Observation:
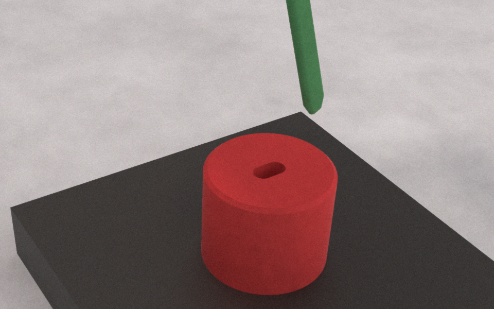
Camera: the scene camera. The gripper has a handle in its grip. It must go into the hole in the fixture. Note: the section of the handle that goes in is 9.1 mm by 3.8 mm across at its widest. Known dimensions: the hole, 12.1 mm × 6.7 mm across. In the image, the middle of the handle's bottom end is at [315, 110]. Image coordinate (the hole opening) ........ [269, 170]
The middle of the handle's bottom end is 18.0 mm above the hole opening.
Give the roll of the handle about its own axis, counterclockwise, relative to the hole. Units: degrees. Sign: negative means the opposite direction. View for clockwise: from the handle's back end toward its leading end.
16

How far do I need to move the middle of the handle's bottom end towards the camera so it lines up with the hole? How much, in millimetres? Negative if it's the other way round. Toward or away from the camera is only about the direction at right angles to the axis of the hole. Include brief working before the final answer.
Leading end at [315, 110], hole at [269, 170]
Gap along the axis ≈ 18.0 mm
Pushed straight in, it lands at [310, 154]
Its miss has a component of 19.7 px away from the camera
Scale that way ≈ 1.71 px/mm
Offset = 19.7 / 1.71 = 11.5 mm
So: 11.5

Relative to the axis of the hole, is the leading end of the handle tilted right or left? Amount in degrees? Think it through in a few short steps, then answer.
Leading end at [315, 110]
30 mm back along its center line: [302, 29]
If it were straight, that would be at [324, 28]
The difference has a component of 21.8 px left
At about 3.21 px/mm, that's 21.8 / 3.21 = 6.8 mm
Its back end leans asin(6.8 / 30) = 13° that way, so its leading end points right
So: Right, 13°
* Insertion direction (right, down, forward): [-0.05, 0.82, 0.58]
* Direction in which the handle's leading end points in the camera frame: [0.18, 0.81, 0.57]
